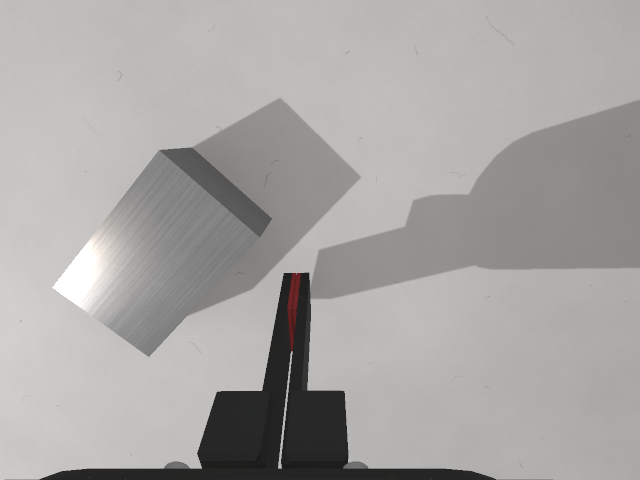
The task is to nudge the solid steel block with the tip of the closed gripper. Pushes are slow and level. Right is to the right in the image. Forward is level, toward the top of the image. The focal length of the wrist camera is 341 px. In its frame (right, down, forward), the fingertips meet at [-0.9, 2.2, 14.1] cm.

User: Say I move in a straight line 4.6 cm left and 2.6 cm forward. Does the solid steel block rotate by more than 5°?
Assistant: Yes.

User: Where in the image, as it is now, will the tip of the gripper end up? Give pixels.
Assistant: [181, 232]

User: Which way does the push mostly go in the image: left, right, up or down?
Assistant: left

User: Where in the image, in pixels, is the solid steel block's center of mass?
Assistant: [170, 250]

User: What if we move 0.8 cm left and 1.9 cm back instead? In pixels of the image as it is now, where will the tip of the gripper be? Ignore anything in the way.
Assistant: [280, 333]

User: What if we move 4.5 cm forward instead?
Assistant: [295, 185]

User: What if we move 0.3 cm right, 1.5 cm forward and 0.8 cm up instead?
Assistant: [303, 265]
